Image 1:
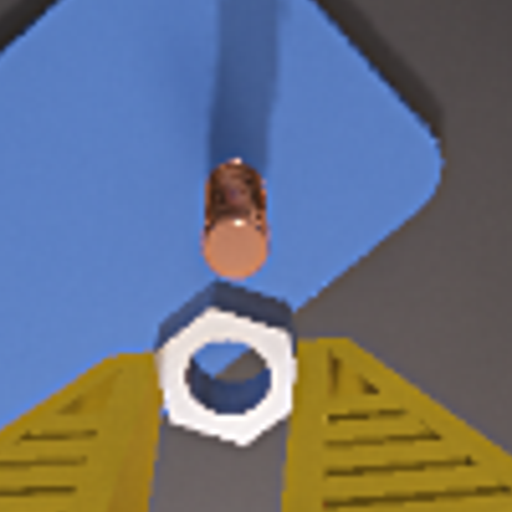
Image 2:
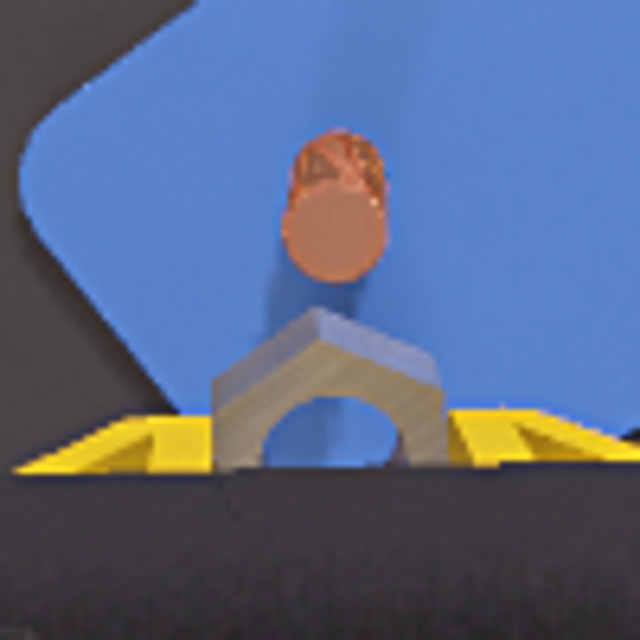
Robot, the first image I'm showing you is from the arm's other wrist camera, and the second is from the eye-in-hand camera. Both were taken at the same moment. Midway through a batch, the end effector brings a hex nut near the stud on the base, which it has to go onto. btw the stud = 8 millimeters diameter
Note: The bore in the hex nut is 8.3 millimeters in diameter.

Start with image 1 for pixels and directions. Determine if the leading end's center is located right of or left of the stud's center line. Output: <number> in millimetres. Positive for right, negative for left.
-0.5
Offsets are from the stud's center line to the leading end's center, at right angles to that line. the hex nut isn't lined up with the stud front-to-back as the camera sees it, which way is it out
forward, toward the camera
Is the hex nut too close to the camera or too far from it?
Too close
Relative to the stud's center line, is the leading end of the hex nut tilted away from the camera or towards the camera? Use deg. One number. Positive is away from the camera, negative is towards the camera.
-1
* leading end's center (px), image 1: [232, 344]
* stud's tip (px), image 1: [235, 249]
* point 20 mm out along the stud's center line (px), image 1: [237, 324]
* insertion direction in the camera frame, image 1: [-0.05, -0.34, 0.94]
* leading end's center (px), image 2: [328, 425]
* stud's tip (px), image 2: [334, 234]
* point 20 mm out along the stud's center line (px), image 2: [329, 311]
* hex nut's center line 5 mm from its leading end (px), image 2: [332, 455]
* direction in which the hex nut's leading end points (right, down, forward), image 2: [-0.01, -0.38, 0.93]
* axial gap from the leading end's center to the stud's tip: 31.5 mm
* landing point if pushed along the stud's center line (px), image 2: [337, 280]
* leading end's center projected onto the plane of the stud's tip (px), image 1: [231, 222]
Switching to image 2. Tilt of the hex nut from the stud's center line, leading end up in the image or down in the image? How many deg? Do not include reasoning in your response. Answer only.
0°
